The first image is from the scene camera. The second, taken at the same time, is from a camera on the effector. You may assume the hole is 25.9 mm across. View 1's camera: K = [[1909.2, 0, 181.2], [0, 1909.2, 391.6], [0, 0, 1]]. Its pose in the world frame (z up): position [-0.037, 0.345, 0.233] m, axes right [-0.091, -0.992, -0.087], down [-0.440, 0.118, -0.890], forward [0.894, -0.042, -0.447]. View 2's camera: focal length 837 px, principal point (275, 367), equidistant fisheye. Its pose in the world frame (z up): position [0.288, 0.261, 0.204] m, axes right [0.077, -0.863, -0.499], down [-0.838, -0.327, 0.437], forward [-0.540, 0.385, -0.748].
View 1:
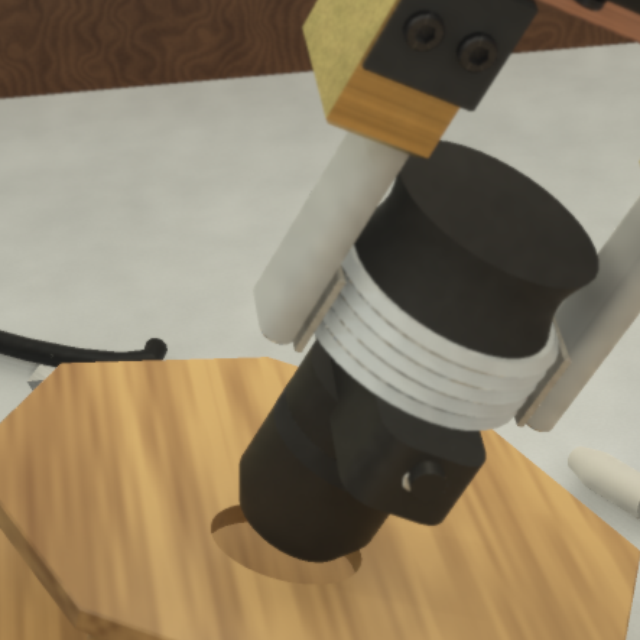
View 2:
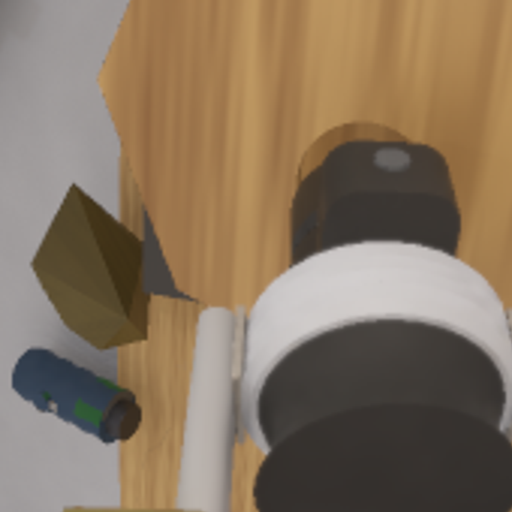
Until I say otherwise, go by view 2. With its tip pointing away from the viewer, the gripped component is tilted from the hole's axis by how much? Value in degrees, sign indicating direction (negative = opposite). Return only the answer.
-9
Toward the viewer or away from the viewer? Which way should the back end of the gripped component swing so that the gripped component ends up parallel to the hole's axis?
Toward
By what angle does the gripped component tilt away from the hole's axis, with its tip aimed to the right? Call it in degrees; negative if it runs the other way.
-15
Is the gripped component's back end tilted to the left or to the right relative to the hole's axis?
Right
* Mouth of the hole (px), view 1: (286, 542)
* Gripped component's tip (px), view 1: (293, 517)
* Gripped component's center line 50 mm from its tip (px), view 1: (445, 292)
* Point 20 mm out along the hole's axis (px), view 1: (314, 437)
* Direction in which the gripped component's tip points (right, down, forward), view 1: [-0.43, 0.72, 0.55]
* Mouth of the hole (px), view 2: (364, 188)
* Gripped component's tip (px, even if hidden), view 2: (360, 197)
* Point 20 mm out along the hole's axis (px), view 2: (348, 227)
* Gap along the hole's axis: 4.9 mm
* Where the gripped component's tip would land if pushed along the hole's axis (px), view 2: (364, 188)
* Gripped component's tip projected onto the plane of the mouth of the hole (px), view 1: (286, 542)
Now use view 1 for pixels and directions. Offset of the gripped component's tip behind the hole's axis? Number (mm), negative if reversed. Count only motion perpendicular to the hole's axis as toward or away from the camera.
-0.1
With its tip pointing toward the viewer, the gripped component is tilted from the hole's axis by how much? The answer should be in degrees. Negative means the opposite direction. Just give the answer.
-9
